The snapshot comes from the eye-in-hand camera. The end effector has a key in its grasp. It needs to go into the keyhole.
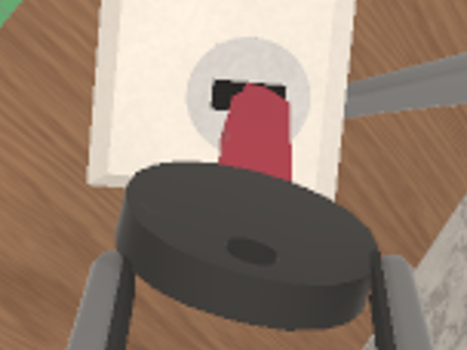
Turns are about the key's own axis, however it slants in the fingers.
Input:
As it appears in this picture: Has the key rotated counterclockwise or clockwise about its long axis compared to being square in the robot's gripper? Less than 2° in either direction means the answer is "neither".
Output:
clockwise
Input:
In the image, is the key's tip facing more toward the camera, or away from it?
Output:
away
